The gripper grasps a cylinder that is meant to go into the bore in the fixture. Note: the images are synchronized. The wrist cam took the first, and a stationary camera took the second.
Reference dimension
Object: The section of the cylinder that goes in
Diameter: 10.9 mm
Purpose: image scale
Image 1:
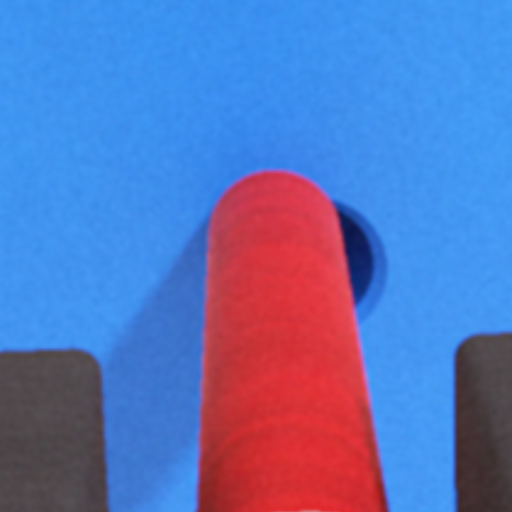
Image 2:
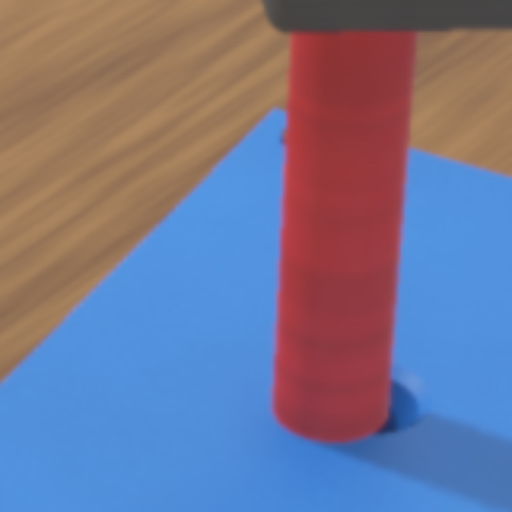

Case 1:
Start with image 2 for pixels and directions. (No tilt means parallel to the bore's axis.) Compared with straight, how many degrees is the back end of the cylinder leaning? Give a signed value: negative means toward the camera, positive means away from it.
-2°
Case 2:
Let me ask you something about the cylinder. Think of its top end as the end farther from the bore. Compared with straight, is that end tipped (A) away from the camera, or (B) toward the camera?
B
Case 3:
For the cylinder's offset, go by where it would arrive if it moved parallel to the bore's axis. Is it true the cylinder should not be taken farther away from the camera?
No
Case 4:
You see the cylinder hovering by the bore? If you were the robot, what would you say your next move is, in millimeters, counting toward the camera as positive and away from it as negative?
-4 mm
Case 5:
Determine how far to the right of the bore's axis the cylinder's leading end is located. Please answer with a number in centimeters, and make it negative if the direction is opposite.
-0.3
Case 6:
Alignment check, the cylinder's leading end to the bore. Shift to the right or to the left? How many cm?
0.3 cm right
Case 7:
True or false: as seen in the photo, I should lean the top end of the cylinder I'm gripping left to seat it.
False
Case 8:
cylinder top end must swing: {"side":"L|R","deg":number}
{"side":"R","deg":3}
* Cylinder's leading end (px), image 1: (273, 233)
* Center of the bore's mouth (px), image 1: (309, 270)
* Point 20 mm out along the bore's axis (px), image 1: (326, 375)
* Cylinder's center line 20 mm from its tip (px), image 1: (279, 317)
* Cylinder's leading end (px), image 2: (329, 407)
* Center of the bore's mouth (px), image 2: (361, 394)
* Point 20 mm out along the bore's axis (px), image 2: (387, 217)
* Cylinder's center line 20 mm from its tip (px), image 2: (341, 233)
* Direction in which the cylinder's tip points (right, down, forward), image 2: [0.06, 0.80, 0.59]
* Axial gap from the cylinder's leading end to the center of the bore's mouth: 0.1 cm
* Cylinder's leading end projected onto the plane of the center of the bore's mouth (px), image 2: (329, 412)
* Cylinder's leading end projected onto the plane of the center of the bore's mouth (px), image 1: (273, 230)
